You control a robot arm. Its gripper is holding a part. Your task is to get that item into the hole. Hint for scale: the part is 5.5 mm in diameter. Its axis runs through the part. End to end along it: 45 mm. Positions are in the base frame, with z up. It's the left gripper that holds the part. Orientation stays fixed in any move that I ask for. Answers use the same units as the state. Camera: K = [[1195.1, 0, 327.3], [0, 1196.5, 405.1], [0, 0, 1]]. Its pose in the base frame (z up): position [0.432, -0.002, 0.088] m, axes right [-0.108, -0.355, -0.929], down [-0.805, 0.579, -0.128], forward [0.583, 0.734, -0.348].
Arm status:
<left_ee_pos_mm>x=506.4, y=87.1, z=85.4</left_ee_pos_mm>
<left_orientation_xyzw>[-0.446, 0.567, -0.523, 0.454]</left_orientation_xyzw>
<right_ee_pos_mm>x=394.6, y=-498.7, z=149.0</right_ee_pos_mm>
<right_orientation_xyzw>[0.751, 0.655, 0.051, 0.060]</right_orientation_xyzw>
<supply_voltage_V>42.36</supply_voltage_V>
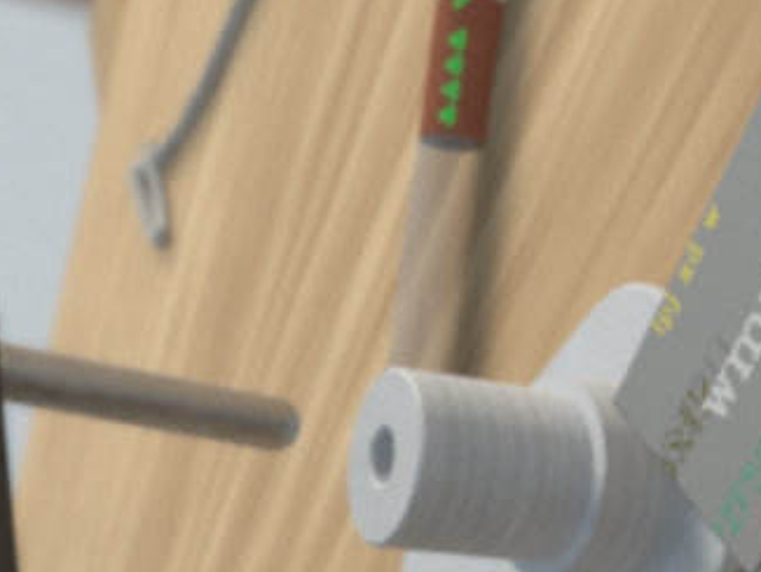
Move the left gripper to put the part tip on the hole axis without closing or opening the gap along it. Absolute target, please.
x=504.5, y=87.4, z=85.4
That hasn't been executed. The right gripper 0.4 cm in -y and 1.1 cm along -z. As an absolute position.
x=394.6, y=-502.7, z=138.0
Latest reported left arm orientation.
[-0.446, 0.567, -0.523, 0.454]
